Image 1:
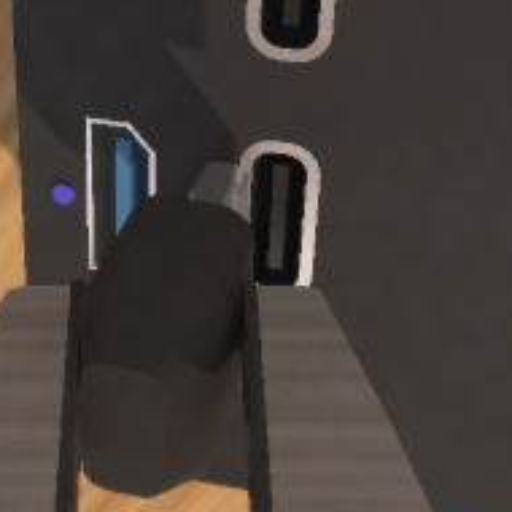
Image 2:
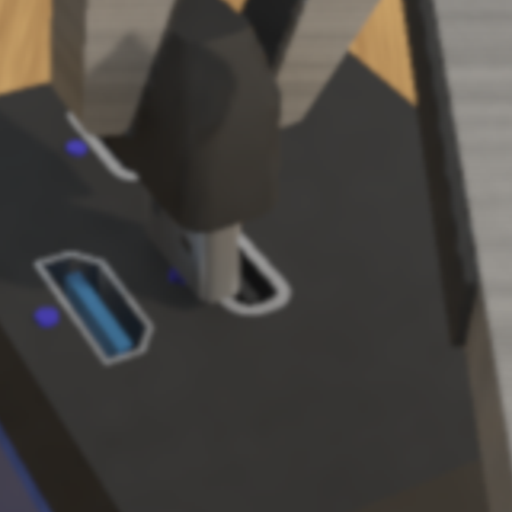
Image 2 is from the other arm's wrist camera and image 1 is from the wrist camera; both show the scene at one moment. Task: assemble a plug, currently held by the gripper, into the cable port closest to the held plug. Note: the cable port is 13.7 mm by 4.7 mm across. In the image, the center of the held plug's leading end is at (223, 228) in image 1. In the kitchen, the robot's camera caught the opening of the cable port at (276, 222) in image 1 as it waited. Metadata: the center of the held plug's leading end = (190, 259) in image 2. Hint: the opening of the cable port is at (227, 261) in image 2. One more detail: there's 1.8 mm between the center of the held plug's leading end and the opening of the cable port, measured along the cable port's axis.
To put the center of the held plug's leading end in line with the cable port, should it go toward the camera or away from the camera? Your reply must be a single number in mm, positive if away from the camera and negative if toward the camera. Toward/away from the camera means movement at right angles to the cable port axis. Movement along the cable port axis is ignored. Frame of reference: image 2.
2.3
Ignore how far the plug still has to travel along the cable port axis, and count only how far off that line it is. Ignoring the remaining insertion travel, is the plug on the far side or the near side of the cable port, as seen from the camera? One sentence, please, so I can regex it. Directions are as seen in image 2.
It is on the near side.
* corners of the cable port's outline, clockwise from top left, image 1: (253, 149), (308, 156), (298, 292), (245, 284)
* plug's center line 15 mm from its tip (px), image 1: (173, 329)
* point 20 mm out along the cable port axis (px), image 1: (226, 364)
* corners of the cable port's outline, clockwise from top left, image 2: (172, 228), (213, 216), (285, 296), (242, 311)
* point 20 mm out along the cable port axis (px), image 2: (238, 83)
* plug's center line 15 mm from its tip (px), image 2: (190, 127)
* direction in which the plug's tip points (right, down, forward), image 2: [0.00, 0.88, 0.47]
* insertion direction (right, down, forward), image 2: [-0.04, 0.89, 0.45]
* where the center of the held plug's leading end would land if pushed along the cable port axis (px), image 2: (189, 274)
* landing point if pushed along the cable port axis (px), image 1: (228, 217)
